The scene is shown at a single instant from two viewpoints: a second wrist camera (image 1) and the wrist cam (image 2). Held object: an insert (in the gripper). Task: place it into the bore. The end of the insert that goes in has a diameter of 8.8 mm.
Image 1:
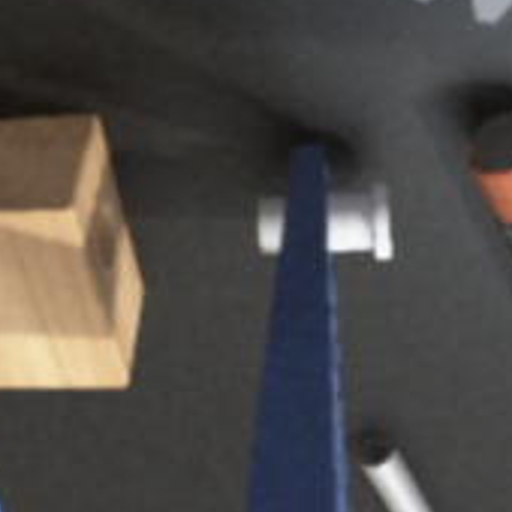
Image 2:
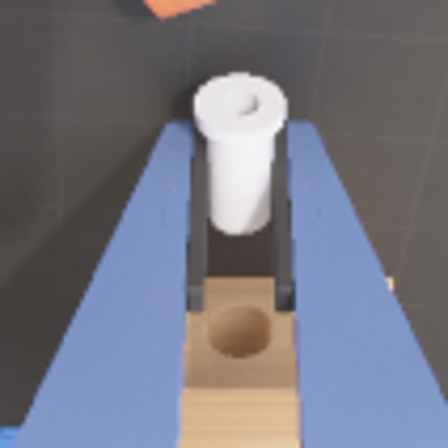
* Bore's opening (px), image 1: (106, 235)
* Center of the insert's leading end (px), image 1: (262, 225)
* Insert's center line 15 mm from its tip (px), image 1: (357, 220)
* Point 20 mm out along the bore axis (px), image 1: (229, 230)
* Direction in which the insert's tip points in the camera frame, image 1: [-1.00, 0.05, 0.04]
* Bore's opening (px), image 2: (239, 330)
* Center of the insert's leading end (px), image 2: (239, 210)
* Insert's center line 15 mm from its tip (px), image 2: (239, 130)
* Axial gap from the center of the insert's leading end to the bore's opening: 25 mm
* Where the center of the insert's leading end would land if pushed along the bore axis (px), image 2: (239, 325)
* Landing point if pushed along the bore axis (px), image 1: (107, 232)

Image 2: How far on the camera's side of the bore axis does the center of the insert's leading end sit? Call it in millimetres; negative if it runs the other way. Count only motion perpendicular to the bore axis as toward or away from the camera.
-1
